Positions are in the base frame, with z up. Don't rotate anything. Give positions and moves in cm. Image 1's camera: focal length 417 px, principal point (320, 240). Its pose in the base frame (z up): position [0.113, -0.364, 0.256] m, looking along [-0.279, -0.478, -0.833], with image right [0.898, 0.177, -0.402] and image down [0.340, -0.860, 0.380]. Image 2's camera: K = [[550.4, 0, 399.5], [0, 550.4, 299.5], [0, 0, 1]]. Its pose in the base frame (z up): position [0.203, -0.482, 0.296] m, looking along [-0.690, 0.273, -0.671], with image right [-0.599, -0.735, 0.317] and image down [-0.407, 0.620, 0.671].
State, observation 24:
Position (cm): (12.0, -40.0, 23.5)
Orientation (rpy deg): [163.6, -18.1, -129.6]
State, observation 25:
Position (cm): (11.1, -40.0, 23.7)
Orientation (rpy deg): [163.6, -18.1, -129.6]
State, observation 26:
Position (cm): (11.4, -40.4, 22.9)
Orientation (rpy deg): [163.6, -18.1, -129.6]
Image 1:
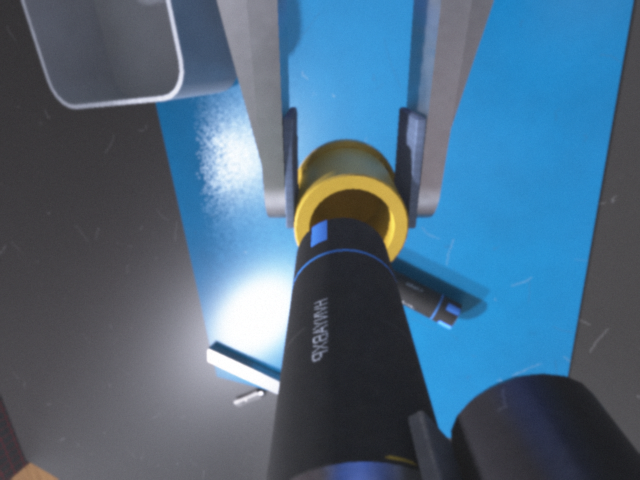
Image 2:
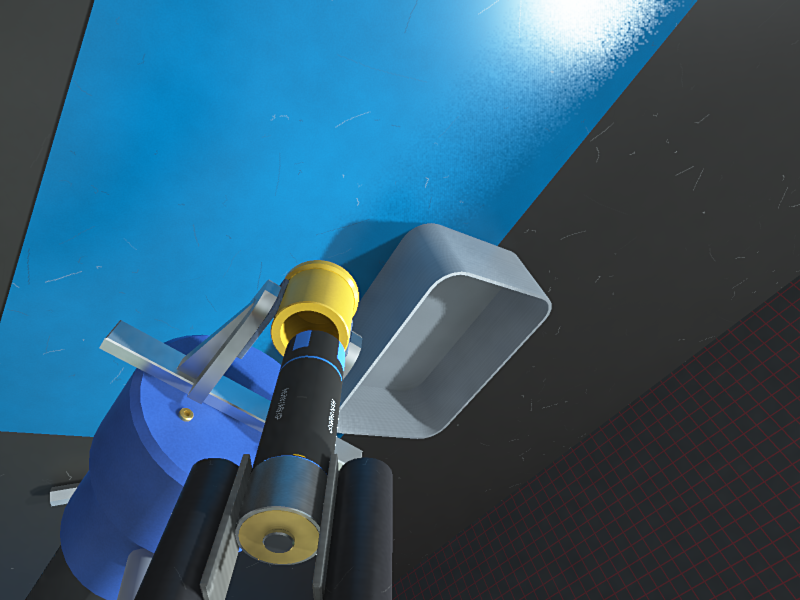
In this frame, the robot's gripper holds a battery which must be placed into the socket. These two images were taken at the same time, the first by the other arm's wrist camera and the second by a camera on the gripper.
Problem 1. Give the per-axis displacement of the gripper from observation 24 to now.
(-0.6, -0.4, -0.6)
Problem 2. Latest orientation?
[163.6, -18.1, -129.6]
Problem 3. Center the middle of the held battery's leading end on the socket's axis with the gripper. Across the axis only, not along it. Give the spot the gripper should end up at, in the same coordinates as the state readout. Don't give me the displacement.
(11.6, -40.2, 22.8)
